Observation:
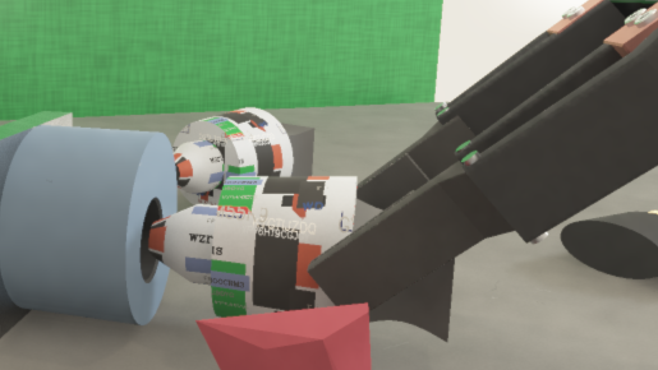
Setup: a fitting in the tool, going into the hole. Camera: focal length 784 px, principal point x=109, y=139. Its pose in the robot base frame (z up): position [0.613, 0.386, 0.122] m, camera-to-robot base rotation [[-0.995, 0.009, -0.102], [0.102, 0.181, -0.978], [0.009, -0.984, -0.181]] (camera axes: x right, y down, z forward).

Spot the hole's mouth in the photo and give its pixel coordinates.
x=152, y=240

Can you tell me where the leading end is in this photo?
x=153, y=238

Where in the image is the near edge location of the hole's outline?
x=141, y=238

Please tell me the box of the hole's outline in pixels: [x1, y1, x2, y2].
[140, 200, 162, 280]

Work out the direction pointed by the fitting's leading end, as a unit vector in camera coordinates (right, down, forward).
[-0.95, -0.06, 0.31]

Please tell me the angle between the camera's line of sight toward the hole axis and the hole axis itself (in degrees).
76

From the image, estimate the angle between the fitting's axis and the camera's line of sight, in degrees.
75

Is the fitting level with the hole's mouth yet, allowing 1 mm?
Yes

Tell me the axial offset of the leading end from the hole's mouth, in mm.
0

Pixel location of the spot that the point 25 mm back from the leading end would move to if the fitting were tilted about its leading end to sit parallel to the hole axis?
x=222, y=246

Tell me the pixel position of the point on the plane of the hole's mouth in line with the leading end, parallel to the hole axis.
x=152, y=238

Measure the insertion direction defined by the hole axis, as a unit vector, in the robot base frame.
[0.91, -0.41, 0.00]

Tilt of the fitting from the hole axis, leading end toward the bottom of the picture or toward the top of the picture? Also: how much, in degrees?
0°

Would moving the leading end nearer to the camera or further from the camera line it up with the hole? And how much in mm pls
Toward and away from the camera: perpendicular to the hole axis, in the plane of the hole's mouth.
0 mm

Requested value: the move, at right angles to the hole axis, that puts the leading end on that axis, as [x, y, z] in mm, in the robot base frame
[0.0, -0.1, -0.6]

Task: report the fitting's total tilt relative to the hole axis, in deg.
0
